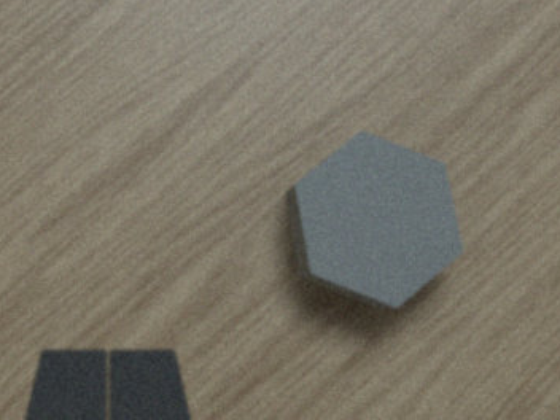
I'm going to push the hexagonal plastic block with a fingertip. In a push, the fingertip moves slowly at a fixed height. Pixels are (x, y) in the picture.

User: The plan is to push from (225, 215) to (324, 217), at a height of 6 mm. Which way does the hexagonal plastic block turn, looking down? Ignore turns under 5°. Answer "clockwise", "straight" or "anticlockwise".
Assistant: straight
